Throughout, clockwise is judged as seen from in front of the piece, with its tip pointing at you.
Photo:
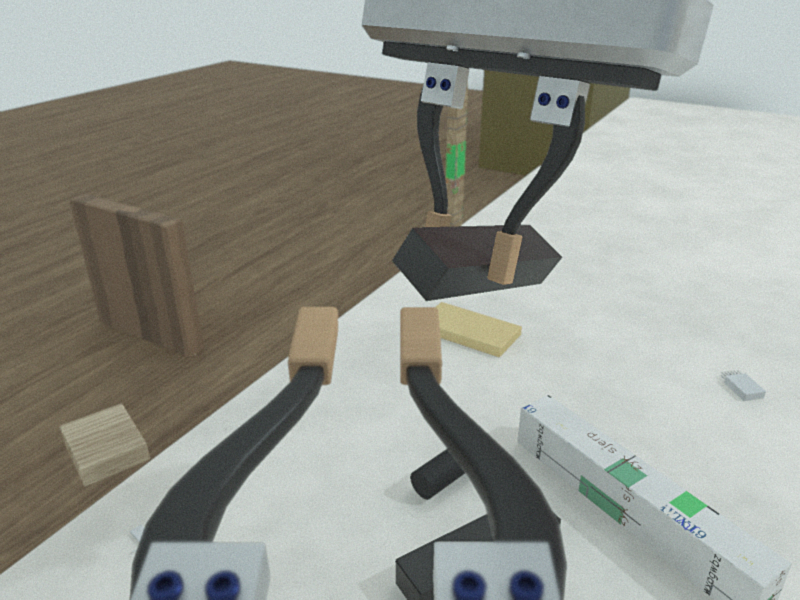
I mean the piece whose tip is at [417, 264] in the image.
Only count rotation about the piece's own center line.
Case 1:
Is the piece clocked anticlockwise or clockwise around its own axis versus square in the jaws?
clockwise
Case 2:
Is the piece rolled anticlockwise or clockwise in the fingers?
clockwise
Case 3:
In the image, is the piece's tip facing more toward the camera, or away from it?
toward
